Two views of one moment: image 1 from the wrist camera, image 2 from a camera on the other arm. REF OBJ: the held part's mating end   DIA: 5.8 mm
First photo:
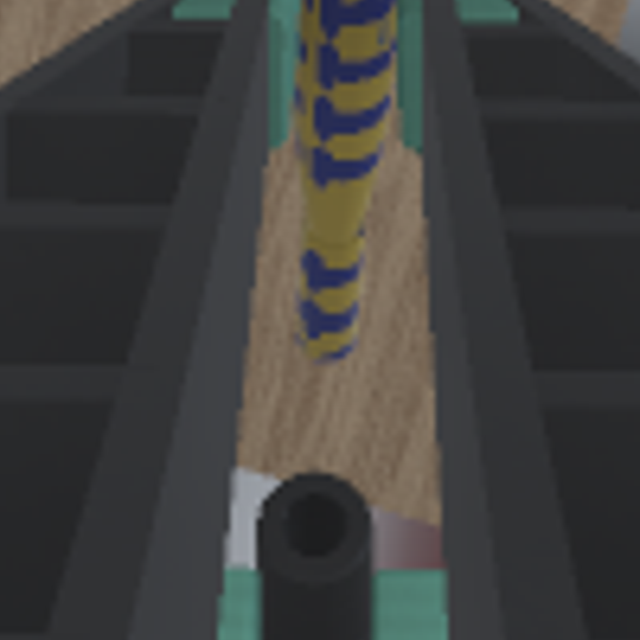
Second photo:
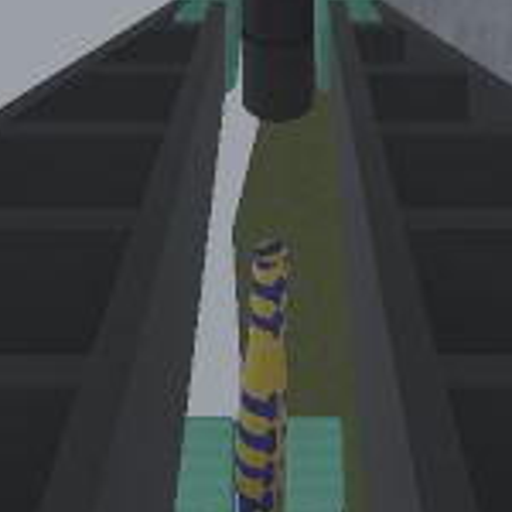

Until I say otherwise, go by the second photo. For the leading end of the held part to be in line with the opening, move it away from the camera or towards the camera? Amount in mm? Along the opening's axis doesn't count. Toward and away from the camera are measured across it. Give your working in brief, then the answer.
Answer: The second photo: tip at x=271, y=251, opening at x=278, y=103
The first photo: tip at x=326, y=336, opening at x=314, y=523
Let g be the gap along the axis, d the offset away from the second photo's camera, and s the offset to the right in the second photo
s ≈ -1.2 mm
In the second photo it looks 22.6 mm out along the axis: 0.87 g - 0.49 d = 22.6
In the first photo it looks 15.0 mm out along the axis: 0.57 g + 0.82 d + 0.04 s = 15.0
Solving: g = 26.1 mm, d = 0.2 mm
Final answer: 0.2 mm towards

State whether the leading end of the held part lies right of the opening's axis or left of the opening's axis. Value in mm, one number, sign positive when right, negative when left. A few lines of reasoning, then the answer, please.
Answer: Tip at x=271, y=251, opening at x=278, y=103
Gap along the axis ≈ 26.0 mm
Pushed straight in, it lands at x=271, y=103
Its miss has a component of 7.4 px left
Scale that way ≈ 6.04 px/mm
Offset = 7.4 / 6.04 = 1.2 mm
Final answer: -1.2

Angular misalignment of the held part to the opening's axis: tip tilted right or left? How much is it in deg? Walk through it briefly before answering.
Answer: Tip at x=271, y=251
30 mm back along its center line: x=262, y=415
If it were straight, that would be at x=271, y=415
The difference has a component of 9.0 px left
At about 5.84 px/mm, that's 9.0 / 5.84 = 1.5 mm
Its back end leans asin(1.5 / 30) = 3° that way, so its tip points right
Final answer: 3° right

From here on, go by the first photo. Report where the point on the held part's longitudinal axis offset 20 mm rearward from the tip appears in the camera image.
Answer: x=336, y=178

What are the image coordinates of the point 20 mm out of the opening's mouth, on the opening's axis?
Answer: x=313, y=382

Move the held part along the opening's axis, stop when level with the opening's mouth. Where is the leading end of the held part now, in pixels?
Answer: x=327, y=522
